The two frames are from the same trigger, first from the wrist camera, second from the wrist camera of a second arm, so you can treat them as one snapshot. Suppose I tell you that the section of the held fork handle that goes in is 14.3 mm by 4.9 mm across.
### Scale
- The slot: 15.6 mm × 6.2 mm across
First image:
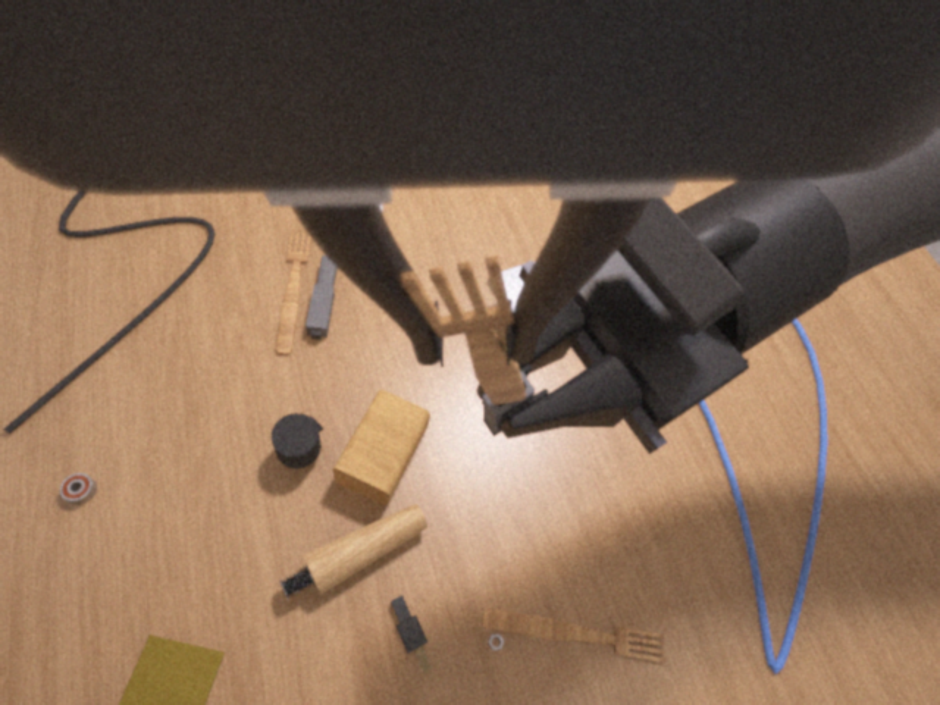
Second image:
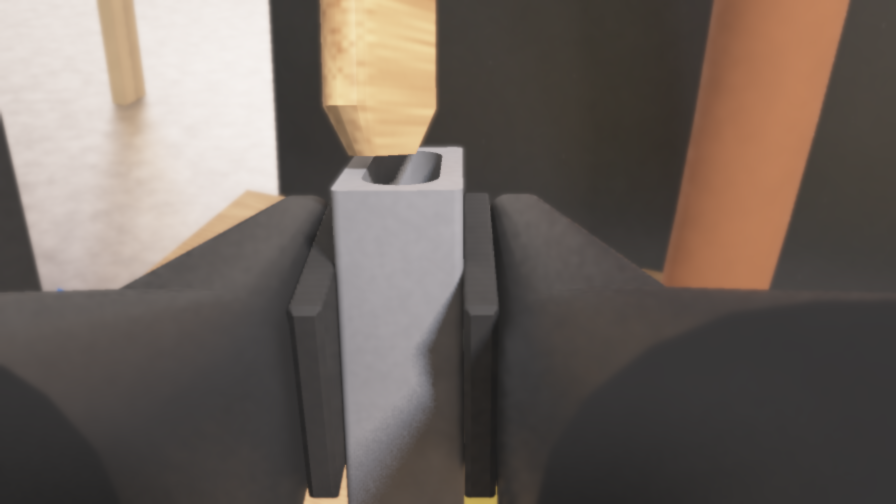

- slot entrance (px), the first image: (509, 393)
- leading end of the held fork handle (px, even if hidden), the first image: (509, 398)
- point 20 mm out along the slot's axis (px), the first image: (511, 379)
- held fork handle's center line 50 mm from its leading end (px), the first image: (496, 370)
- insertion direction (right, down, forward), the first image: [0.00, 0.32, 0.95]
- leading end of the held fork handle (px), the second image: (383, 154)
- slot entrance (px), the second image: (404, 166)
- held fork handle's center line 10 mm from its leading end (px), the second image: (382, 35)
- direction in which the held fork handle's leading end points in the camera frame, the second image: [0.00, 0.99, 0.14]
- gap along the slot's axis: 0.8 mm
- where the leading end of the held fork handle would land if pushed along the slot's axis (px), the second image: (384, 163)
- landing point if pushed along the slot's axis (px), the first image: (508, 398)

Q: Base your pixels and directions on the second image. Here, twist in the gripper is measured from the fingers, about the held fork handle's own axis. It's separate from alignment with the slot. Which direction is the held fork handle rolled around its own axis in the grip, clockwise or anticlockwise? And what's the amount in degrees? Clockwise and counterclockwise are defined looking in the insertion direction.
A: anticlockwise, 7°

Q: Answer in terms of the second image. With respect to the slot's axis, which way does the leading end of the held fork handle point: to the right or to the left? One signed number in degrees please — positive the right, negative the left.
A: -1

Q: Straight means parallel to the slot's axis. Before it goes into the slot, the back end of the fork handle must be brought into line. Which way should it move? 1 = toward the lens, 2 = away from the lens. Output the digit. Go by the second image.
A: 1

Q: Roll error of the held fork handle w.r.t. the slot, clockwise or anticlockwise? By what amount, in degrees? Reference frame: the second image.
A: clockwise, 24°

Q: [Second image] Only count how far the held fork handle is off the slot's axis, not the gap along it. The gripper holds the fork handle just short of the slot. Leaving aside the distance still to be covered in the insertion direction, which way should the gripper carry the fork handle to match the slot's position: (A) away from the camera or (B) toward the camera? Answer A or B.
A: B

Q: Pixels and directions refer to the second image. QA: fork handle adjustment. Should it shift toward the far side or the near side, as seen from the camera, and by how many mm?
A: Near side, 1.6 mm
